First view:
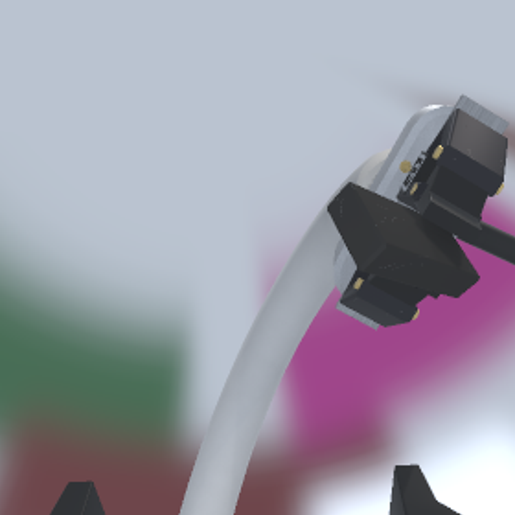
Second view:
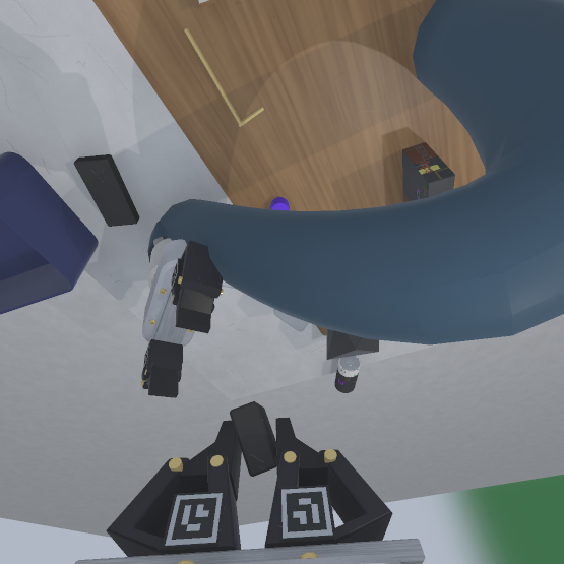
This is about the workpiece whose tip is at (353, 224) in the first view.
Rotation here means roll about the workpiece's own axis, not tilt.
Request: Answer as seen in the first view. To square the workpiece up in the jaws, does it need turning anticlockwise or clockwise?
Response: anticlockwise
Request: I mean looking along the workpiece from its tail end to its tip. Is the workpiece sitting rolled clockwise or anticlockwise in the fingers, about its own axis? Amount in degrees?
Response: 18° anticlockwise
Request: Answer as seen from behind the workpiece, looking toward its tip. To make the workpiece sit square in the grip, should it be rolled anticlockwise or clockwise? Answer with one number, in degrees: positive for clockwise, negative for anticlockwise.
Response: 18
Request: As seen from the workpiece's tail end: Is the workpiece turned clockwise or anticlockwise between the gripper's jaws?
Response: anticlockwise
